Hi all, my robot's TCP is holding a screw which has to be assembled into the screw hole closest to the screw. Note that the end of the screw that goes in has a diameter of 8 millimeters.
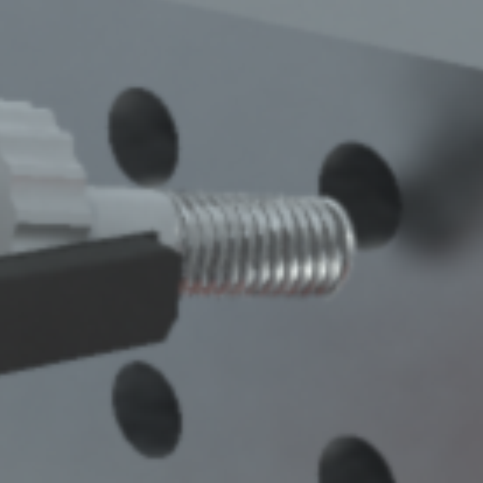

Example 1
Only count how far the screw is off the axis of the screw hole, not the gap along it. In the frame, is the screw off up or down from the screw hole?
down
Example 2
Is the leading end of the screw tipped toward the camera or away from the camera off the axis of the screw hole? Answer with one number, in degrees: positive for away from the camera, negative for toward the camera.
-5
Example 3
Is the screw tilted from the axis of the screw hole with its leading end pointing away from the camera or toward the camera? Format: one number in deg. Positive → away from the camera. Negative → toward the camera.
-5
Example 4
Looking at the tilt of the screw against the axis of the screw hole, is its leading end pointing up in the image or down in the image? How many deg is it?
16 deg down
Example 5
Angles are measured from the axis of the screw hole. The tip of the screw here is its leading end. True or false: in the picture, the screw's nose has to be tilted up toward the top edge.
True
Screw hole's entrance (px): (359, 196)
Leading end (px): (325, 249)
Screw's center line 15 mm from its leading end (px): (161, 242)
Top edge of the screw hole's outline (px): (342, 143)
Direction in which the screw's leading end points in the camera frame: [0.85, 0.06, 0.53]
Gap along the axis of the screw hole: 5.5 mm
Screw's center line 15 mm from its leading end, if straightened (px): (184, 294)
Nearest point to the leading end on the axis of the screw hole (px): (310, 211)
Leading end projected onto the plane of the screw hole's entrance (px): (373, 233)
